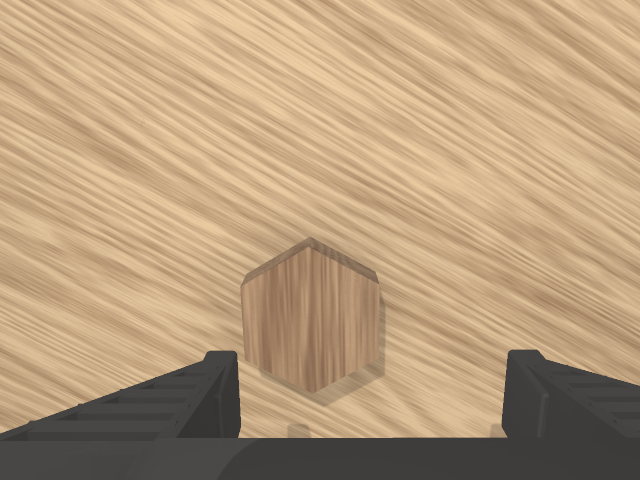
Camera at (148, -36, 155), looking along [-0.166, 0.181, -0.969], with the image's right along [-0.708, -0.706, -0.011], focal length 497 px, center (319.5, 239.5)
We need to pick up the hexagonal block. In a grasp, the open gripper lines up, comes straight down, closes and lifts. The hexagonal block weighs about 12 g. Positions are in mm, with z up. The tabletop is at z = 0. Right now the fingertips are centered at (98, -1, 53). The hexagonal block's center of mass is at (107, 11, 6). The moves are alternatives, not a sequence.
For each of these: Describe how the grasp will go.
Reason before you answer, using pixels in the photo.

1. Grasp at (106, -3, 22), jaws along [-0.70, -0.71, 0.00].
Open fingertips: (241, 306) and (452, 304)
Their height above the table: 22 mm
Way in: clear.
Between the pads: nothing. They close 9 mm short of it.
Answer: The fingers miss it, and close on air.

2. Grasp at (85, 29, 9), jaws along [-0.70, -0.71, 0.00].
Open fingertips: (229, 400) and (411, 399)
Their height above the table: 9 mm
Way in: clear.
The fingers overlap it by 4 mm from their tips.
They only catch its edge, so the first finger pushes it aside.
Answer: A finger catches its edge, and pushes it aside.

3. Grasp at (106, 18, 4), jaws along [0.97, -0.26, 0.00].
Open fingertips: (250, 252) and (344, 399)
Their height above the table: 4 mm
Way in: clear.
The fingers overlap it by 9 mm from their tips.
Width at the pads: 42 mm
Once gripped, the pads press on it head-on.
Weight: about 12 g
Center of mass: (311, 314), 7 mm horizontally from the middle of where it's gripped
The pads can hold that.
Answer: It's held firmly, and lifts cleanly.

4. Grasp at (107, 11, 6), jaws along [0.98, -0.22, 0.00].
Open fingertips: (259, 238) and (360, 386)
Their height above the table: 6 mm
Way in: clear.
The fingers overlap it by 7 mm from their tips.
Width at the pads: 41 mm
Once gripped, the pads press on it head-on.
Weight: about 12 g
Center of mass: (311, 314), 0 mm horizontally from the middle of where it's gripped
The pads can hold that.
Answer: It's held firmly, and lifts cleanly.

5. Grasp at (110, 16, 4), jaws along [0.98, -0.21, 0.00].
Open fingertips: (240, 241) and (342, 386)
Their height above the table: 4 mm
Way in: clear.
The fingers overlap it by 9 mm from their tips.
Width at the pads: 41 mm
Once gripped, the pads press on it head-on.
Weight: about 12 g
Center of mass: (311, 314), 6 mm horizontally from the middle of where it's gripped
The pads can hold that.
Answer: It's held firmly, and lifts cleanly.

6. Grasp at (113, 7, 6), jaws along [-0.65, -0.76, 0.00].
Open fingertips: (213, 300) and (402, 286)
Their height above the table: 6 mm
Way in: clear.
The fingers overlap it by 7 mm from their tips.
Width at the pads: 42 mm
Once gripped, the pads press on it head-on.
Weight: about 12 g
Center of mass: (311, 314), 7 mm horizontally from the middle of where it's gripped
The pads can hold that.
Answer: It's held firmly, and lifts cleanly.
